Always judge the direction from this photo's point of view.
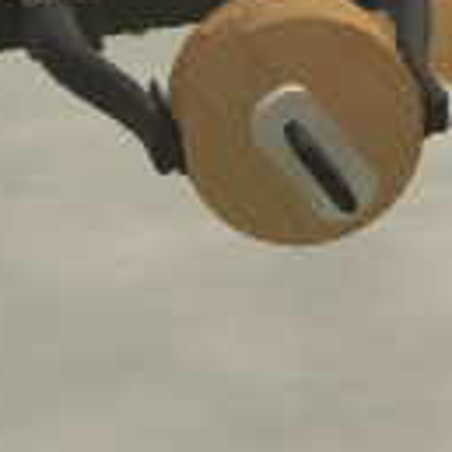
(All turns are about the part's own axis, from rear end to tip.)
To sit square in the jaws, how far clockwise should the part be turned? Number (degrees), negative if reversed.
32
